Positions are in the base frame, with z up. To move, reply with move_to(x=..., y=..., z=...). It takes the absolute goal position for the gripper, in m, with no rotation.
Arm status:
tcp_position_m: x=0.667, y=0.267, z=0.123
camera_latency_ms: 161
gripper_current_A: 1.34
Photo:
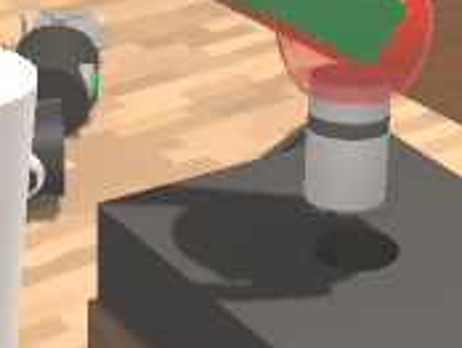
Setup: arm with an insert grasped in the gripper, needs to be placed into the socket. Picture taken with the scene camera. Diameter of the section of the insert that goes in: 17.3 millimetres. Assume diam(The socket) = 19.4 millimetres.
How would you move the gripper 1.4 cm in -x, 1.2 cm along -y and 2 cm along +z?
move_to(x=0.653, y=0.255, z=0.143)
